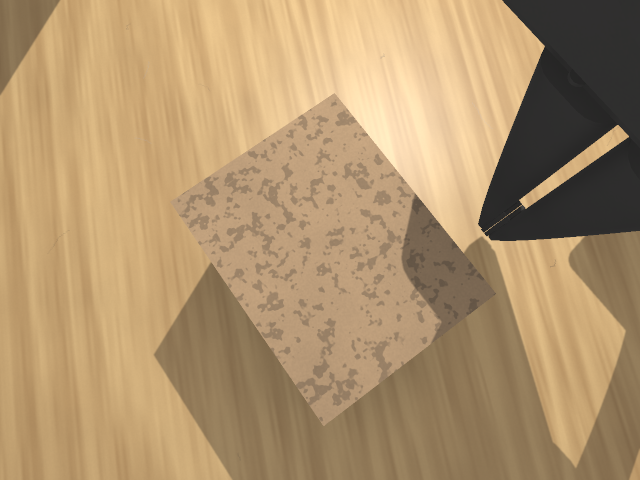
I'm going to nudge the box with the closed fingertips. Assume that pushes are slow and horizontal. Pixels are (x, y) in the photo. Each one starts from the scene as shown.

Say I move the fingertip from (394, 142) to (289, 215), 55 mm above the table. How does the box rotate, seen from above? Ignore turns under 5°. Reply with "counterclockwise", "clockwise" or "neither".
counterclockwise

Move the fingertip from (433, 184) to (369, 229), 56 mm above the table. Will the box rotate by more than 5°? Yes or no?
No

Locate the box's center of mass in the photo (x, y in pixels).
(327, 267)
